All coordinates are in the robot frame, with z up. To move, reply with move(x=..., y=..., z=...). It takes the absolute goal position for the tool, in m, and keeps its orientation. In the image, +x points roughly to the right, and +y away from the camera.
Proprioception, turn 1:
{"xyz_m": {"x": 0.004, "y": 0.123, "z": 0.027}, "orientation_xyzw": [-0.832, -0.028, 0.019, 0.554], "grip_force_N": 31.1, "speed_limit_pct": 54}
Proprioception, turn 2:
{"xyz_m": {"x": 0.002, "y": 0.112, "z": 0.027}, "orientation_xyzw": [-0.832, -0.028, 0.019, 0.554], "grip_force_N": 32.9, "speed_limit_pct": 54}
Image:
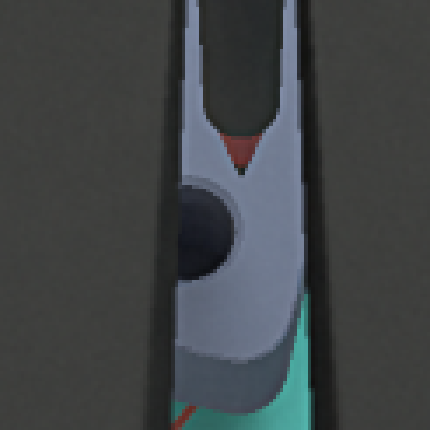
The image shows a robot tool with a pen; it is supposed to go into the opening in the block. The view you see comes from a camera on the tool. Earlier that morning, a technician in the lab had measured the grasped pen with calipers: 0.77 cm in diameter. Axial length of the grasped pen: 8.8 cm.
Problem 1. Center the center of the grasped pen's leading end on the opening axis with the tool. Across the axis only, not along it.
move(x=-0.004, y=0.110, z=0.027)
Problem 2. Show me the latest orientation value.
[-0.832, -0.028, 0.019, 0.554]
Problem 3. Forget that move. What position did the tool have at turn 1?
{"x": 0.004, "y": 0.123, "z": 0.027}
